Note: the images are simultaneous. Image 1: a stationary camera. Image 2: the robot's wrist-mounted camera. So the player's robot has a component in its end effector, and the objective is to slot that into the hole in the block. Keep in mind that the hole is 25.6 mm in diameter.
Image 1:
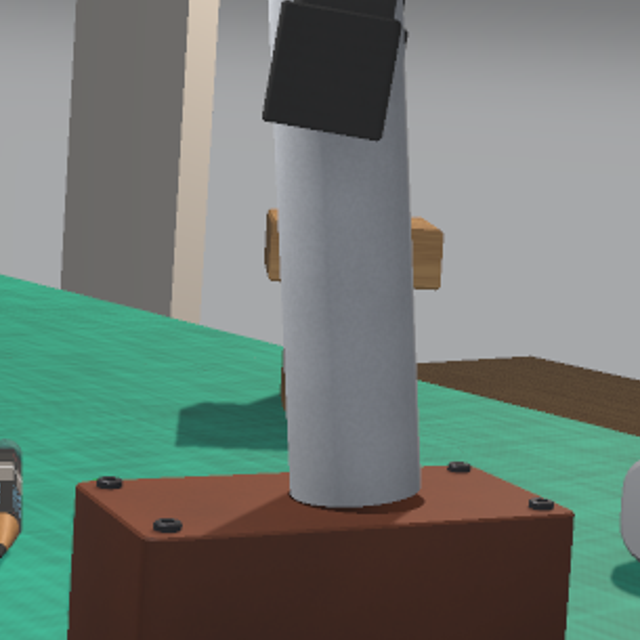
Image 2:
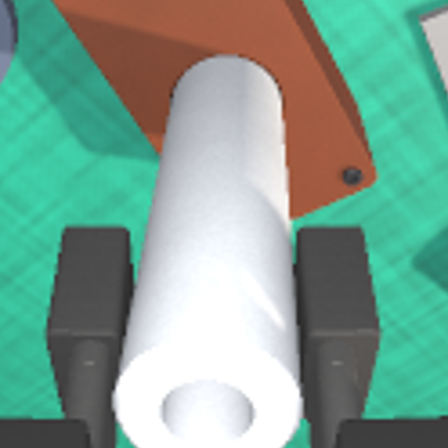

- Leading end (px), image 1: (355, 489)
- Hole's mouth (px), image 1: (356, 497)
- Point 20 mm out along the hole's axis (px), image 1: (363, 391)
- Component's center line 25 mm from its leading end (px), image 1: (350, 357)
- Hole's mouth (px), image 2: (226, 104)
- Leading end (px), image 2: (226, 107)
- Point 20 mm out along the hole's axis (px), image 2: (227, 152)
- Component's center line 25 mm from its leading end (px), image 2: (223, 158)
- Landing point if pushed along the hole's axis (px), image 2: (226, 103)
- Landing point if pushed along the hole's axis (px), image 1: (355, 497)
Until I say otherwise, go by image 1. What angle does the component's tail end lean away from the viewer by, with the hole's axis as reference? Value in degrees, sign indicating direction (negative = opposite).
-2
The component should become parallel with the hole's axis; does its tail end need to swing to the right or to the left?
Right
